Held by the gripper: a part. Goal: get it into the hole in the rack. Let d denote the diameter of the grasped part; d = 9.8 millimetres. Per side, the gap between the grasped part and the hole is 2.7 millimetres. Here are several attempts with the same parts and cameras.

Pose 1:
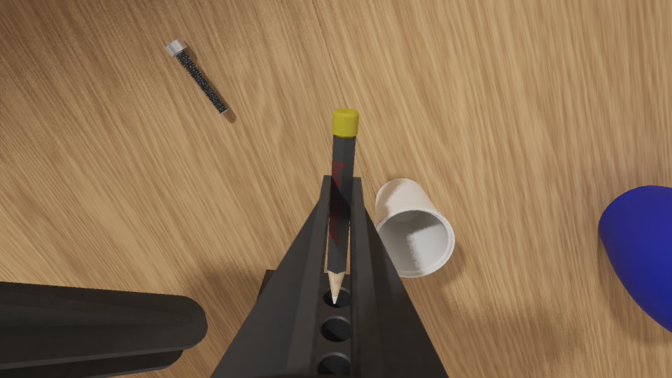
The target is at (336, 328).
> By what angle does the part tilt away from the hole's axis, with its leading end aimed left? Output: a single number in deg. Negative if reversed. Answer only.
-0.2

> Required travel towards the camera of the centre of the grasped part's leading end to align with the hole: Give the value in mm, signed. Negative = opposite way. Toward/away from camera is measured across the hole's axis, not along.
-3

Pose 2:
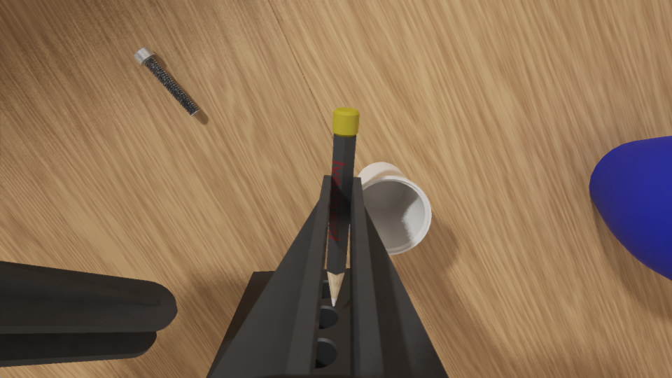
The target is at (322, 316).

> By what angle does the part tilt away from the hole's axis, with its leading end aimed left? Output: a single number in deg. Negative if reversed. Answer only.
+6.1

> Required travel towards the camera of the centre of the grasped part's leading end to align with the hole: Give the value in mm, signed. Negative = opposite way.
-2

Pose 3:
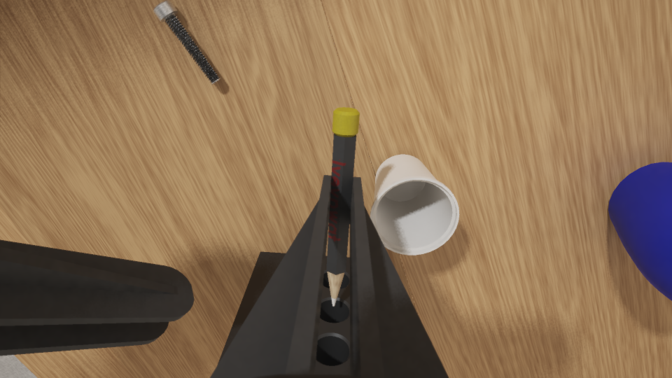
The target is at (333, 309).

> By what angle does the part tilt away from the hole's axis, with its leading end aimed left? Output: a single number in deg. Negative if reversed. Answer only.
0.0

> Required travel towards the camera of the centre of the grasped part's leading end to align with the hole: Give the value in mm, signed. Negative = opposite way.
0

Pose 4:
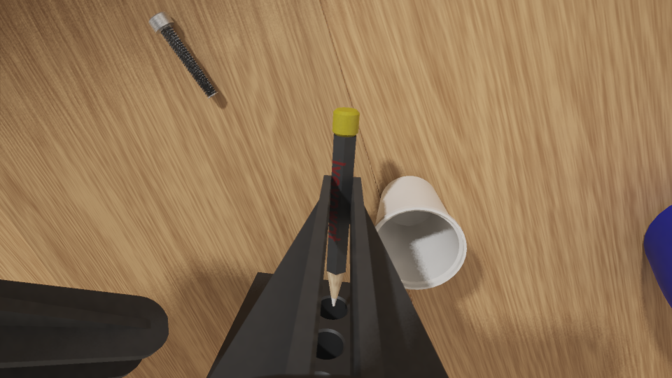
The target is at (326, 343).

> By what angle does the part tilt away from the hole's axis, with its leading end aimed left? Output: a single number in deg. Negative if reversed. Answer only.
0.0

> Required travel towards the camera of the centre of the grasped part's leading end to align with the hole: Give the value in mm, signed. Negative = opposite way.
+16

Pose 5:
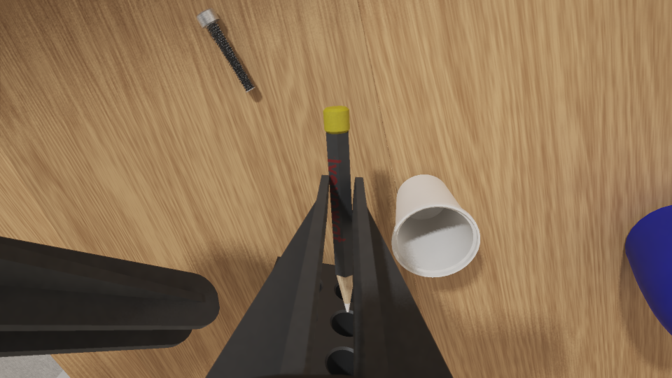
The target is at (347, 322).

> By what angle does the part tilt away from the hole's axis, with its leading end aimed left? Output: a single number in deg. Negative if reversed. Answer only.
-11.3

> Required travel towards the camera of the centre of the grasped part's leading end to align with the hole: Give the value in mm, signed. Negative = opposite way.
-5

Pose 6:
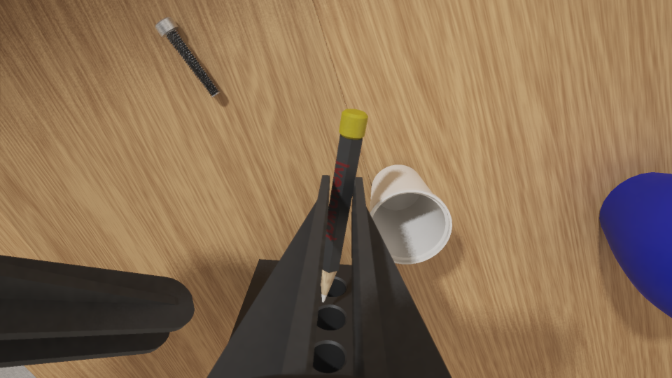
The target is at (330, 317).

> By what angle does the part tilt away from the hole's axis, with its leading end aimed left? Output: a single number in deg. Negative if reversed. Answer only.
+5.1

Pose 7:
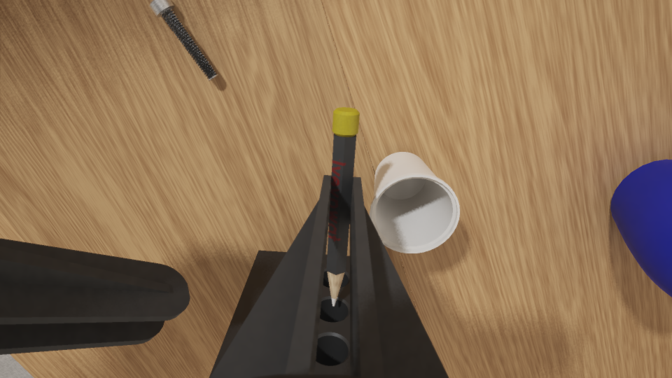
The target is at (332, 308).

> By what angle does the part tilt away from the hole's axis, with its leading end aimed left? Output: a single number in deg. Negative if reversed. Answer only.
0.0

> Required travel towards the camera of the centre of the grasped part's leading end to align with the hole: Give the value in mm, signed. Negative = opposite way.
+2

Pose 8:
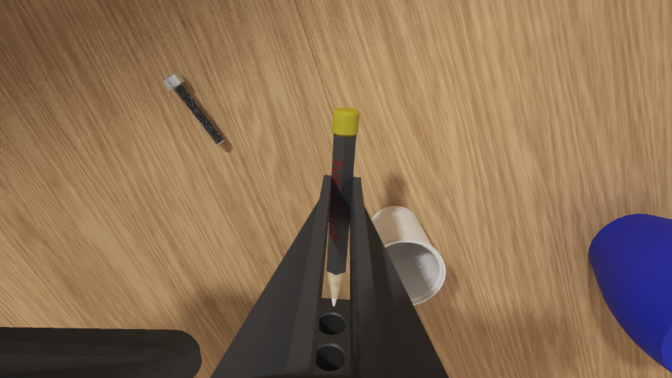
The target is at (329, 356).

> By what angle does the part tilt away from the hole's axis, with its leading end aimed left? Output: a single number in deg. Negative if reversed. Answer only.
-0.1

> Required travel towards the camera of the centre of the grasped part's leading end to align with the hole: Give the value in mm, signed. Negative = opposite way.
0
